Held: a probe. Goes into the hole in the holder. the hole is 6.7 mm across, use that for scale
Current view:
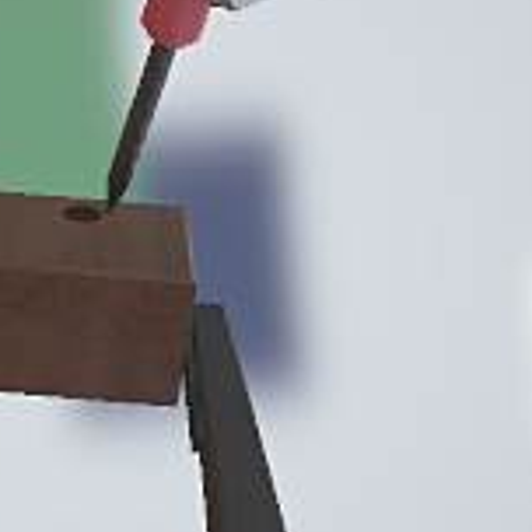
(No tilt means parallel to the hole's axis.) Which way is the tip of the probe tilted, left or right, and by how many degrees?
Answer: Left, 12 degrees
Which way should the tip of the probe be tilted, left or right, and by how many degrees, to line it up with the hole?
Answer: Right, 12 degrees
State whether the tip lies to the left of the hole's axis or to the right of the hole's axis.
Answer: Right
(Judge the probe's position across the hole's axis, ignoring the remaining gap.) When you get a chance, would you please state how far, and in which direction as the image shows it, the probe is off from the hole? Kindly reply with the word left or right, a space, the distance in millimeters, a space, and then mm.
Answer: right 4.3 mm
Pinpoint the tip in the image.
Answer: [107, 213]
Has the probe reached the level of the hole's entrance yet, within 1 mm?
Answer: Yes
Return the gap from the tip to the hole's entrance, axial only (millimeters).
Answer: 0.2
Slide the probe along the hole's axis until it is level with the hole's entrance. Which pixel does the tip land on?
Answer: [107, 214]
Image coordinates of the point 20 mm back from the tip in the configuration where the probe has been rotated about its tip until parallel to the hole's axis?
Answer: [117, 102]
